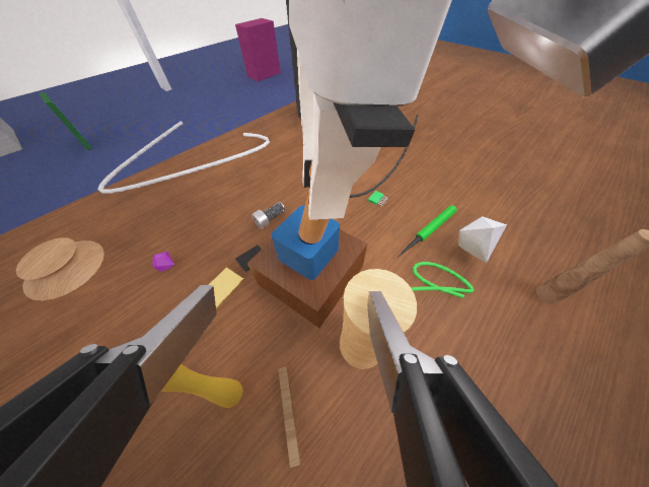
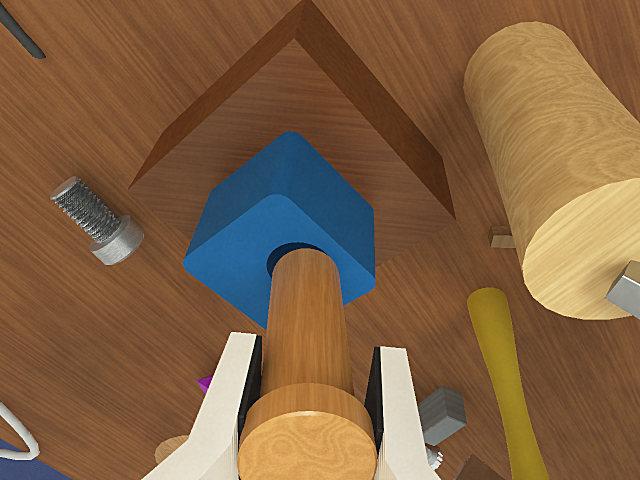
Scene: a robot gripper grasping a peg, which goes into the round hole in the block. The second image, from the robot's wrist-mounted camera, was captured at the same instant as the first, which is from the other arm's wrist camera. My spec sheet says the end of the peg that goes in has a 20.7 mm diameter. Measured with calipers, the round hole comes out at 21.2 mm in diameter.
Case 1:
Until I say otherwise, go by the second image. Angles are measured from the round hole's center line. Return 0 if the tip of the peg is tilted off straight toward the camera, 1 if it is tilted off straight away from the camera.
1

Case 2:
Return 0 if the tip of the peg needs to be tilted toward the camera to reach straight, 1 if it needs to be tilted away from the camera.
0

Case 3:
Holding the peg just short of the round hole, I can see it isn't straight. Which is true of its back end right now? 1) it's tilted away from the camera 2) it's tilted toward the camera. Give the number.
2

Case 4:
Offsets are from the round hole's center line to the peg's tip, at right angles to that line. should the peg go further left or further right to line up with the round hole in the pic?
further left

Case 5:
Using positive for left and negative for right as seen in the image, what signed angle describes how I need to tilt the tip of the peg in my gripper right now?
-4°

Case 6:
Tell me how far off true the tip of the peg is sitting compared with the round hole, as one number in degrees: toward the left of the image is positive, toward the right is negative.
4°

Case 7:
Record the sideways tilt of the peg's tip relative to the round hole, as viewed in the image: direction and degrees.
Left, 4°
